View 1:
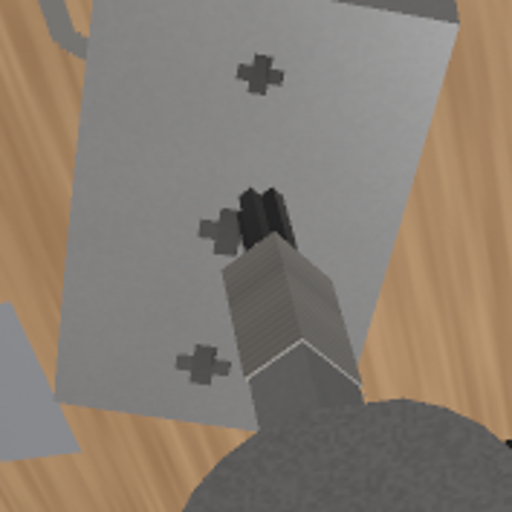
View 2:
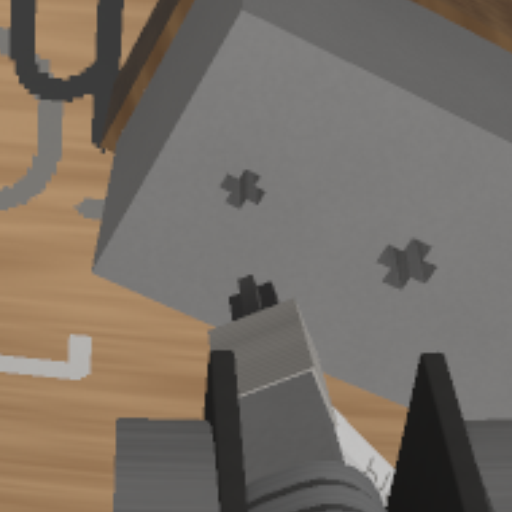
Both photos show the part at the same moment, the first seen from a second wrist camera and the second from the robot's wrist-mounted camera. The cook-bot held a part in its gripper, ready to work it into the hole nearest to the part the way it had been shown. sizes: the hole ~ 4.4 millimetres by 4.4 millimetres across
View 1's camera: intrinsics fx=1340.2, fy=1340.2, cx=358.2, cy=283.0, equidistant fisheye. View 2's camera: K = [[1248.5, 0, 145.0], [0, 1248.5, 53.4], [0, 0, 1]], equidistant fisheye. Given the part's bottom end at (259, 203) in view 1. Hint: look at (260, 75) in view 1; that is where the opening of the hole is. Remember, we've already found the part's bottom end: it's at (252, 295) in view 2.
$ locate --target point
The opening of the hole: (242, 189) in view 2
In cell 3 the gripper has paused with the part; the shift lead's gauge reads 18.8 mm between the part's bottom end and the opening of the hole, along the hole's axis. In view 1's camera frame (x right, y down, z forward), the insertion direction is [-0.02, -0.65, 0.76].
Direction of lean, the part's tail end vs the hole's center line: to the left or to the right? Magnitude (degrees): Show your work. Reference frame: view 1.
Tip at (259, 203)
20 mm back along its center line: (303, 377)
If it were straight, that would be at (248, 375)
The difference has a component of 55.3 px to the right
At about 14.01 px/mm, that's 55.3 / 14.01 = 3.9 mm
Its tail end leans asin(3.9 / 20) = 11° that way, so its tip points to the left
Answer: 11 degrees right
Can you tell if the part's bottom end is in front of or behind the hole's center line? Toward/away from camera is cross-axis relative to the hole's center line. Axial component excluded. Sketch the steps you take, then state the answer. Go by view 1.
View 1: tip at (259, 203), hole at (260, 75)
View 2: tip at (252, 295), hole at (242, 189)
Let g be the gap along the axis, d the offset away from view 1's camera, and s the offset to the right in view 1
s ≈ 0.8 mm
In view 1 it looks 10.6 mm out along the axis: 0.53 g + 0.85 d = 10.6
In view 2 it looks 0.9 mm across the axis (right is positive): 0.93 d + 0.37 s = 0.9
Solving: g = 19.0 mm, d = 0.6 mm
Answer: behind
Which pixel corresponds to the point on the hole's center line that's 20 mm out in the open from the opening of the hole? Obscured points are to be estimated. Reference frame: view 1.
(249, 205)
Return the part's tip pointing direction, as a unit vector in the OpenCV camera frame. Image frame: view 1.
[-0.21, -0.66, 0.72]
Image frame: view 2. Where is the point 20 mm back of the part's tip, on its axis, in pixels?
(277, 411)
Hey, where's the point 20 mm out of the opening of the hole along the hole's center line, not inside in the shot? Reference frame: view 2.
(241, 307)
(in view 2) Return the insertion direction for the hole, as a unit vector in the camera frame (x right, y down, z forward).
[0.07, -0.41, 0.91]
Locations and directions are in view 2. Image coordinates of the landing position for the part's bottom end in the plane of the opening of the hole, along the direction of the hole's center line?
(252, 185)
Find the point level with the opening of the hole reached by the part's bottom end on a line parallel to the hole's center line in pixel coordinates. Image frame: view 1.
(268, 81)
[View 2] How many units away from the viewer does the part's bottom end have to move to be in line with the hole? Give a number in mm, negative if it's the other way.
+0.5
